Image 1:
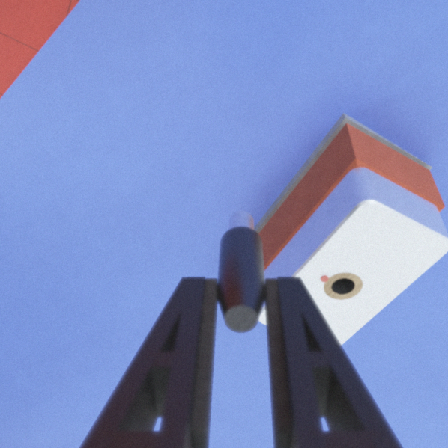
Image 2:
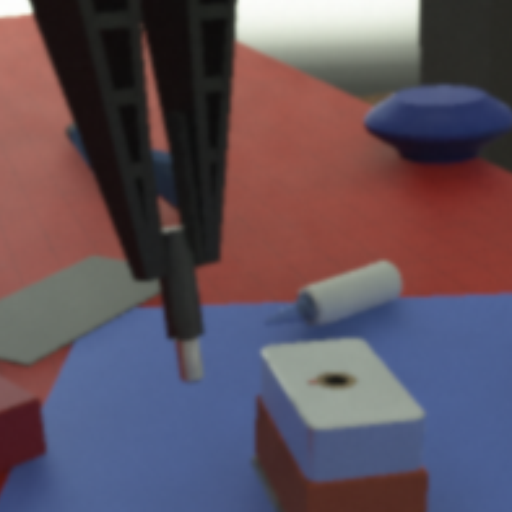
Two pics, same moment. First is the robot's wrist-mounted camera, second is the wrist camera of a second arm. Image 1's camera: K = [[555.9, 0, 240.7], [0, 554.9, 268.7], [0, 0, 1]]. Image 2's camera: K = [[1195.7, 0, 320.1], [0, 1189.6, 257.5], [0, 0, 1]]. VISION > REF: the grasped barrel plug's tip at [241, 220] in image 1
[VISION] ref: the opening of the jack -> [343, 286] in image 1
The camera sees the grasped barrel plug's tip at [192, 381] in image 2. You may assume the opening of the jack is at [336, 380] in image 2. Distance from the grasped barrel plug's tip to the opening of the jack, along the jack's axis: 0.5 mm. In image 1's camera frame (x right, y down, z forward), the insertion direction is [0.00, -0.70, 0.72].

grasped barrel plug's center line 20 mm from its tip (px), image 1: [241, 268]
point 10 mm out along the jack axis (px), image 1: [348, 316]
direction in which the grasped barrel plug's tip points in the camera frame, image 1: [0.00, -0.54, 0.84]
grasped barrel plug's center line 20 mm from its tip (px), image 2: [180, 297]
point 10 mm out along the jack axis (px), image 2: [337, 340]
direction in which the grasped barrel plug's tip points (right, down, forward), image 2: [0.12, 0.98, 0.18]
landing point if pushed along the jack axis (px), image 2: [192, 383]
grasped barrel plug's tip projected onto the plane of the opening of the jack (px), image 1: [241, 218]

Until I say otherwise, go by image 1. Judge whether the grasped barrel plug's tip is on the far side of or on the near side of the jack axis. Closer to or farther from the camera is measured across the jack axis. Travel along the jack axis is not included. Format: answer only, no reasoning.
near side

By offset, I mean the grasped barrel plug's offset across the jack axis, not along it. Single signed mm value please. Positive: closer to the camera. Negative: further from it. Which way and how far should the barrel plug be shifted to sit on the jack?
-24.9

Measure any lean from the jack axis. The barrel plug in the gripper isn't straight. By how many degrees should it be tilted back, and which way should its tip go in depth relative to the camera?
11°, tip toward the camera

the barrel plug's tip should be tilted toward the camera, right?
yes

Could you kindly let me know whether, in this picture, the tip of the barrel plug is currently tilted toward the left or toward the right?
The tip is tilted toward the left.

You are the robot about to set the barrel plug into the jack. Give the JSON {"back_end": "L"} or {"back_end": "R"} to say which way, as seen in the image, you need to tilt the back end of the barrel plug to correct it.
{"back_end": "L"}

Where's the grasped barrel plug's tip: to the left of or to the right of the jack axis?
left

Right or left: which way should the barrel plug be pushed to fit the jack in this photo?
It should be pushed to the right.

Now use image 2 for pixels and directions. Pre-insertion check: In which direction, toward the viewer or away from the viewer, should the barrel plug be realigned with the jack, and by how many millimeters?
Away from the viewer, 2.3 mm

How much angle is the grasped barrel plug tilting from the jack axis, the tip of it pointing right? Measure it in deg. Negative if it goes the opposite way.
+8

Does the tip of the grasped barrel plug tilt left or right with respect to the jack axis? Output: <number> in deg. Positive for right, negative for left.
+8
